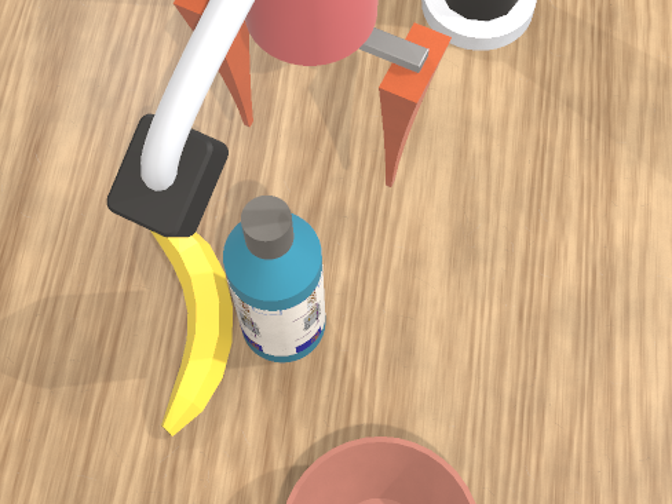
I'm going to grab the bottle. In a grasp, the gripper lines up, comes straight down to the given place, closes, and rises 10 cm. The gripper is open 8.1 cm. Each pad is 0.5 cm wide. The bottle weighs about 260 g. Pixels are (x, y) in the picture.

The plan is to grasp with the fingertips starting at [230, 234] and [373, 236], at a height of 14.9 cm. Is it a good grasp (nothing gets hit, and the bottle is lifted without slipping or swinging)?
Yes
